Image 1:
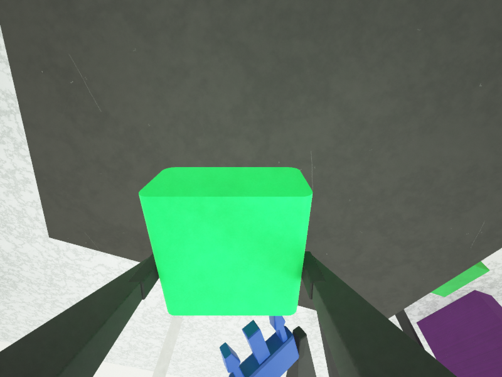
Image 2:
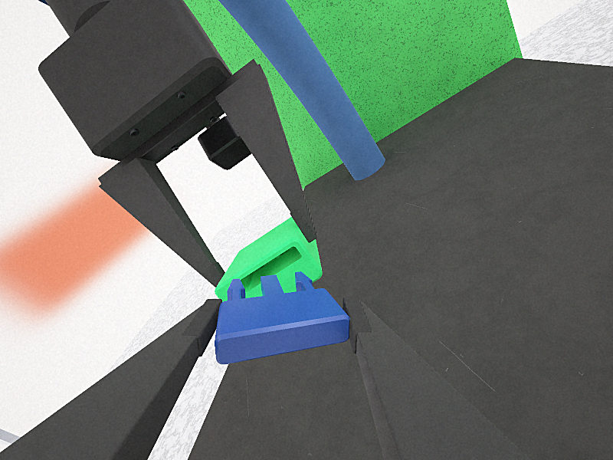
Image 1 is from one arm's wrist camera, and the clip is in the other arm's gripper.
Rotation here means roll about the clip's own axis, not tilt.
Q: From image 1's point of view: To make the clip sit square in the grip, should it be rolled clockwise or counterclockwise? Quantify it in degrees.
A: 1° counterclockwise
